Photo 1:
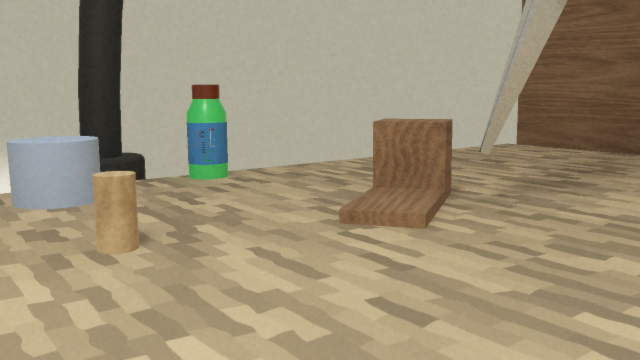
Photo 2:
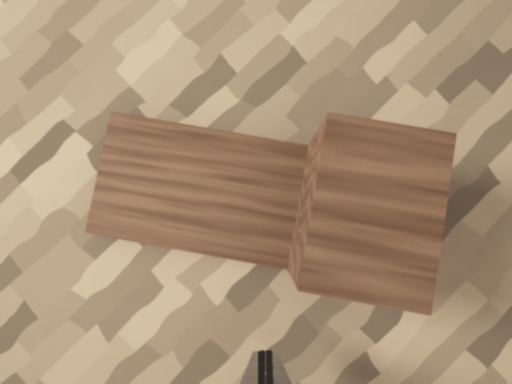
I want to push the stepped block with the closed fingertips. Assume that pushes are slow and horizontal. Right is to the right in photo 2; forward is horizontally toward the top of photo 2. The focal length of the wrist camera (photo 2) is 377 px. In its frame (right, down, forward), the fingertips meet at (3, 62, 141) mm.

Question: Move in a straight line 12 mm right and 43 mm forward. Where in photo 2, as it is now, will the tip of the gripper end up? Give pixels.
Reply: (297, 241)

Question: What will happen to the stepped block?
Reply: It slides along with almost no turn.
